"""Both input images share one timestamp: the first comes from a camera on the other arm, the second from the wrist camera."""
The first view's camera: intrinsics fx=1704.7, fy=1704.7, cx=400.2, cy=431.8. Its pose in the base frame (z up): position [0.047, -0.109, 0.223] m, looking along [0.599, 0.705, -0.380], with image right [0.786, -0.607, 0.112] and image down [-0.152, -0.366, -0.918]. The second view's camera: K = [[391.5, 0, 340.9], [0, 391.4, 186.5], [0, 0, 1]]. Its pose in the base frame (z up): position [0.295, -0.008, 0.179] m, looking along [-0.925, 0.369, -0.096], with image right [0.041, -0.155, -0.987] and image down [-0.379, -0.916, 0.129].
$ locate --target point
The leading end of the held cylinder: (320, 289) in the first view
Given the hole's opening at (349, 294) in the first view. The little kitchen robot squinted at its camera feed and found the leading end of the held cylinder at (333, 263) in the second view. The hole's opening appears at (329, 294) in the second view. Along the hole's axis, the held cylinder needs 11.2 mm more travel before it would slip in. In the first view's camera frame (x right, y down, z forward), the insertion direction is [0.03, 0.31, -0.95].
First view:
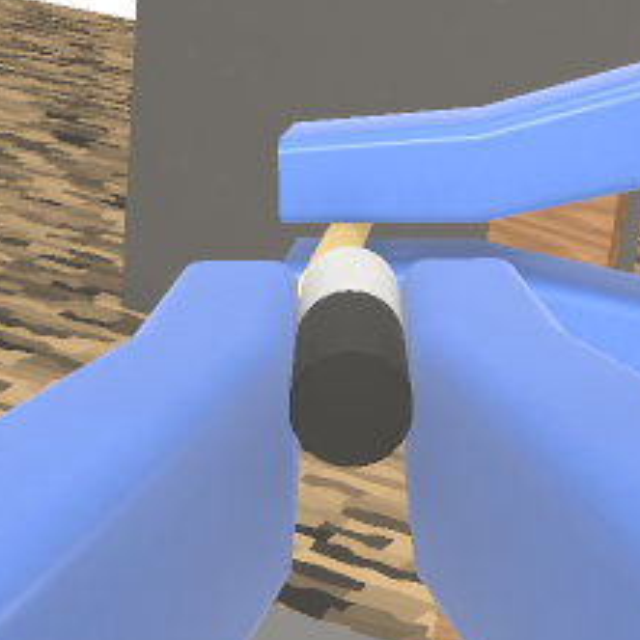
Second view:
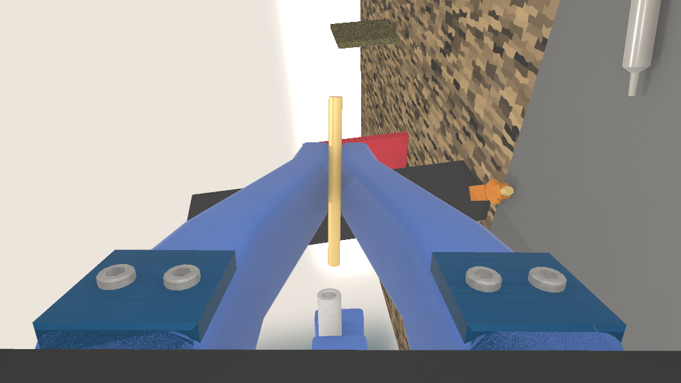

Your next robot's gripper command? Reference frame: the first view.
Swing the held cylinder's rear end 5 deg to the left, pivoting on its tip. Shift the held cylinder 2.9 mm to the right and 2.1 mm toward the top of the picture. Then push it straight in.

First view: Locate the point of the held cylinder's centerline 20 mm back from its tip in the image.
(337, 253)

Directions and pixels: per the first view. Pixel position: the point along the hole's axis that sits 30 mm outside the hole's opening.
(348, 231)

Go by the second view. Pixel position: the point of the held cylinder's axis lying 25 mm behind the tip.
(334, 202)

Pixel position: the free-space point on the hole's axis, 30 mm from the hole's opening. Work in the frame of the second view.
(326, 219)

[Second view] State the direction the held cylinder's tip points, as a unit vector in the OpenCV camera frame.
[-0.01, 0.95, 0.32]

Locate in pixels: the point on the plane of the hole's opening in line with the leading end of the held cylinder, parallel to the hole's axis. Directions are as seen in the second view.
(334, 290)

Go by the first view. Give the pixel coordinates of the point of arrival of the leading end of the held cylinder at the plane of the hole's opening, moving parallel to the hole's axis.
(318, 316)

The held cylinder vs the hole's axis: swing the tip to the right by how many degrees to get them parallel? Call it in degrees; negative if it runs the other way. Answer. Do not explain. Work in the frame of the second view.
+2
